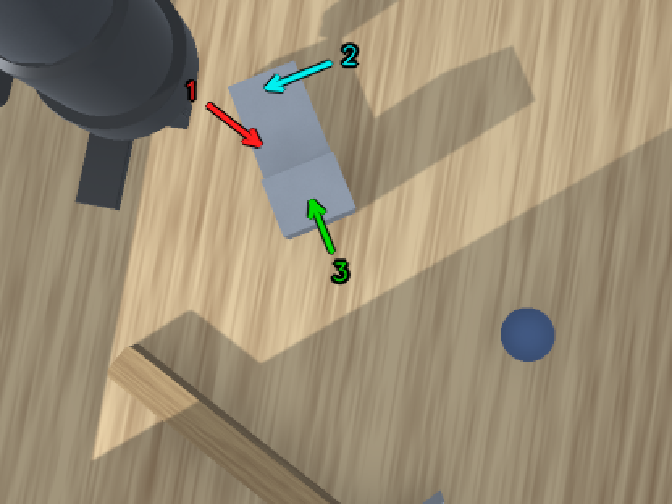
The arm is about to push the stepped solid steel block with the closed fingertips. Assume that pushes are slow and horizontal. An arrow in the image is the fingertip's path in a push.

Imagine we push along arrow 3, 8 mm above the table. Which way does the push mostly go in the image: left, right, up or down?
up

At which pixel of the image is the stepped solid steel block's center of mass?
(300, 172)

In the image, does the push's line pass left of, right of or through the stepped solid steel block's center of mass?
Through it

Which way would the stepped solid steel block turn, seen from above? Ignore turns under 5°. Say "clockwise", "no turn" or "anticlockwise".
no turn
